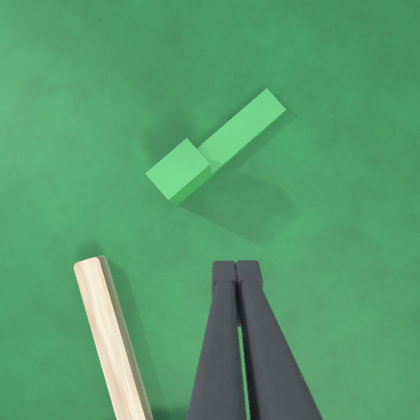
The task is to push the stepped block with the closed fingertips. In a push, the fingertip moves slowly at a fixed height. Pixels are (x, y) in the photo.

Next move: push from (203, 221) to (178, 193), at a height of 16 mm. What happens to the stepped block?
It slides, and turns clockwise by about 15° (seen from above).
